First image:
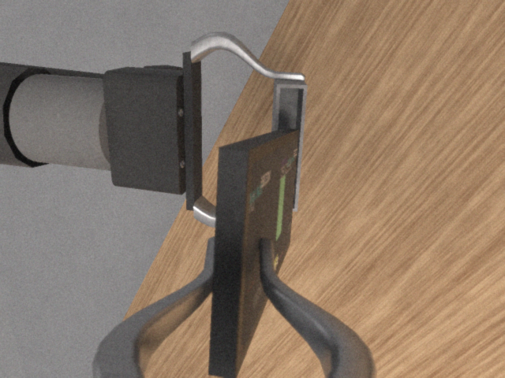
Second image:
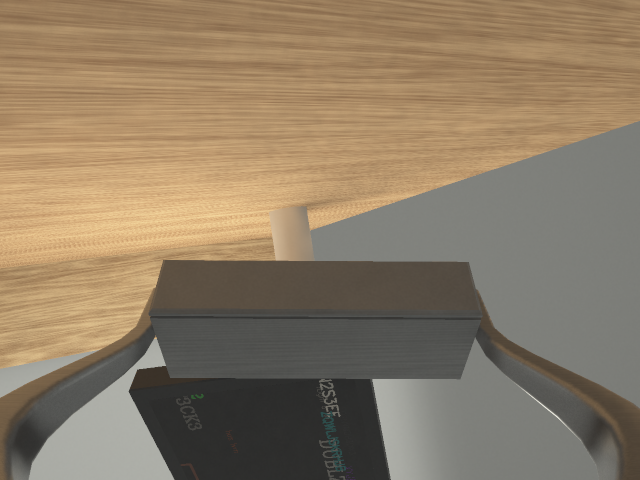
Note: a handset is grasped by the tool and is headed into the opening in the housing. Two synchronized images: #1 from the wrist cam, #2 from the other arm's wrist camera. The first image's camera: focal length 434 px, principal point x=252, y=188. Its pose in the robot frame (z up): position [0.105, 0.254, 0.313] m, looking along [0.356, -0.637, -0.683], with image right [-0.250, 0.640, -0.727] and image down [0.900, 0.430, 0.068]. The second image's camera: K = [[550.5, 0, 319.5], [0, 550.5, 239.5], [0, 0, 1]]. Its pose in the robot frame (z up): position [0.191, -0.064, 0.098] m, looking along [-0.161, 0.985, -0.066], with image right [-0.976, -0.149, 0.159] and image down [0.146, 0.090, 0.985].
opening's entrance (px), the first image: x=287, y=151
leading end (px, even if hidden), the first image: x=287, y=187
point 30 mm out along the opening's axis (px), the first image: x=292, y=167
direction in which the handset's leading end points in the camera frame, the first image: [0.20, -0.17, 0.96]
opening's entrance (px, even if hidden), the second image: x=315, y=351
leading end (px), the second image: x=246, y=364
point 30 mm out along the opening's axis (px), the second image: x=315, y=404
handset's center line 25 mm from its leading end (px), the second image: x=266, y=421
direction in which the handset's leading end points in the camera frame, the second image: [-0.18, -0.84, -0.52]
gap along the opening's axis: 7.5 mm
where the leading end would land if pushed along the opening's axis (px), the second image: x=244, y=350
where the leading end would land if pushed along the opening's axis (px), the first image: x=286, y=183
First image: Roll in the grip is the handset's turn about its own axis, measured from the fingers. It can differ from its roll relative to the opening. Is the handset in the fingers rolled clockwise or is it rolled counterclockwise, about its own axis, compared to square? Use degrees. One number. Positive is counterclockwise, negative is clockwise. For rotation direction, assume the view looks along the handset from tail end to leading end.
-1
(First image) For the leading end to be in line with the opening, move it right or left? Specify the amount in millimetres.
5.6 mm right
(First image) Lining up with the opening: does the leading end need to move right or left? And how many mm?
5.6 mm right
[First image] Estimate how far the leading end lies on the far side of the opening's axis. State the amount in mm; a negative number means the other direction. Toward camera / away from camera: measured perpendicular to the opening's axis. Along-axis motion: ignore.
19.4
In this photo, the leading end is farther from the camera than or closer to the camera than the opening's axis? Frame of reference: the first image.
farther
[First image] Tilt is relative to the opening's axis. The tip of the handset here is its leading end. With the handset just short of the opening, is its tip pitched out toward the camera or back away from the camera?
Back away from the camera
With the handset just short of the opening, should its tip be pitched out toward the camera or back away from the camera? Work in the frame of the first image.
Out toward the camera
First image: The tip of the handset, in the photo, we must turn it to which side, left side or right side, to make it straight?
left
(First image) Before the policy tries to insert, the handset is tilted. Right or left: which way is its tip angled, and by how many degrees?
Right, 9 degrees
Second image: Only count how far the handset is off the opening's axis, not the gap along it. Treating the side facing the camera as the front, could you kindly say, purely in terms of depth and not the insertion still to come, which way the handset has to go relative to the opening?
Toward the front
